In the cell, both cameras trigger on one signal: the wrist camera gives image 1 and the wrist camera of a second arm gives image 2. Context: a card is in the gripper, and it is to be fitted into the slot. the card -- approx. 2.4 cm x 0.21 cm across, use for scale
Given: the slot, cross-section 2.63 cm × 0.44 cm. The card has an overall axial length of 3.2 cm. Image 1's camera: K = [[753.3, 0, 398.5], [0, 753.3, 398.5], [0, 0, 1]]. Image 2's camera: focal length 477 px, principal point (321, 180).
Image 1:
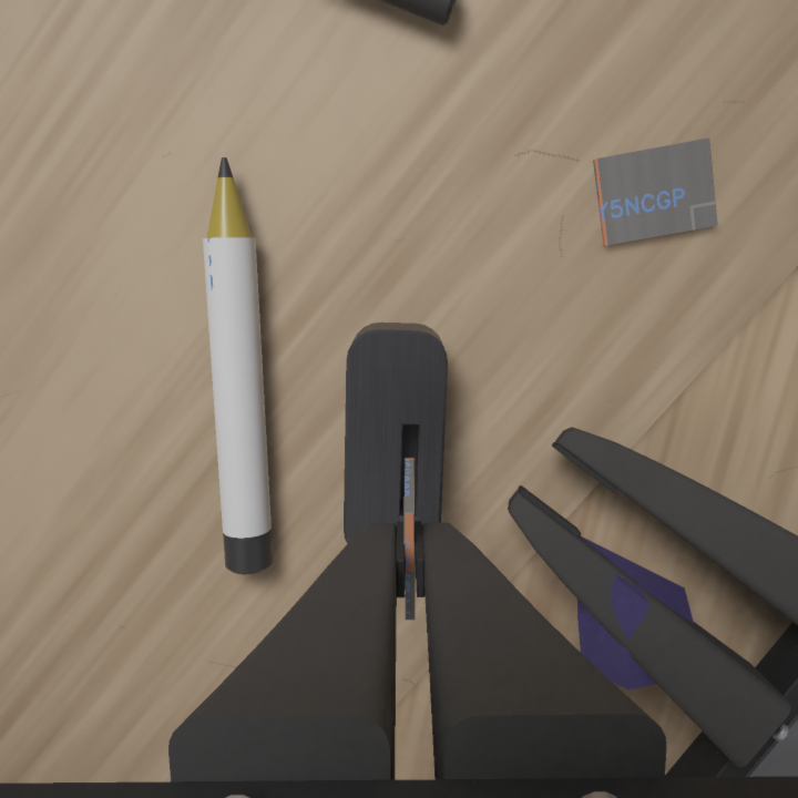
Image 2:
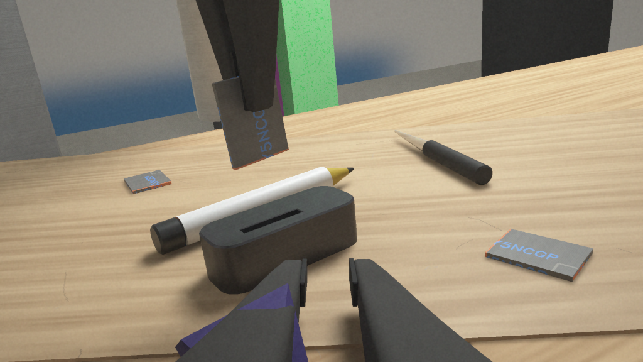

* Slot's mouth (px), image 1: (409, 471)
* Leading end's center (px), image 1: (410, 504)
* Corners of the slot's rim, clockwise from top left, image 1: (402, 425), (419, 425), (415, 517), (399, 516)
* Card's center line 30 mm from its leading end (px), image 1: (409, 563)
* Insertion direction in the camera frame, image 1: [0.00, -0.20, 0.98]
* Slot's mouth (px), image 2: (271, 220)
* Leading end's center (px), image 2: (261, 159)
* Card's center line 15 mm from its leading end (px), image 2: (253, 121)
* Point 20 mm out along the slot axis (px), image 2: (264, 173)
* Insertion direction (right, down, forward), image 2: [0.10, 0.93, 0.35]
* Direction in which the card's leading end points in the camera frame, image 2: [0.16, 0.92, 0.37]
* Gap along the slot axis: 25.6 mm
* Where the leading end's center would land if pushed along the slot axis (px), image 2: (270, 220)
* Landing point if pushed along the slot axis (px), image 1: (409, 473)
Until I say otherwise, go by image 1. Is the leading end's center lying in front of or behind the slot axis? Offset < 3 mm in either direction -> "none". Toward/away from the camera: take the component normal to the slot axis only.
none
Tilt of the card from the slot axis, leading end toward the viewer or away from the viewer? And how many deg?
Toward, 3.7°
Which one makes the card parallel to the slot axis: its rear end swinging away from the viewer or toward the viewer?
Toward
